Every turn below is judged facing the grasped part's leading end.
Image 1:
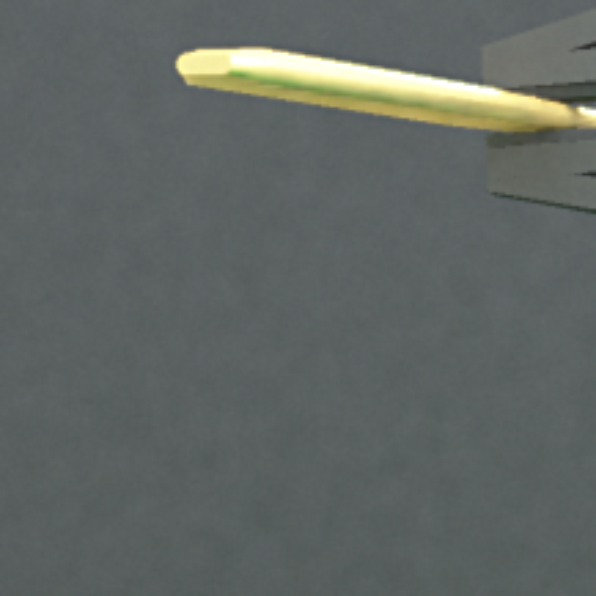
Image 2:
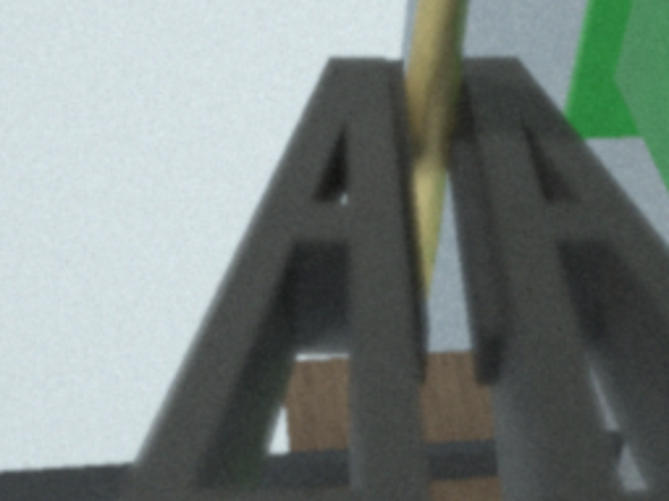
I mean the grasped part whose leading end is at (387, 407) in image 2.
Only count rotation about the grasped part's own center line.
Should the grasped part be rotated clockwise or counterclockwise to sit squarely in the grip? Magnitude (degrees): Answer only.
counterclockwise, 4.5°
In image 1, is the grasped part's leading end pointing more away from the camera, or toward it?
toward
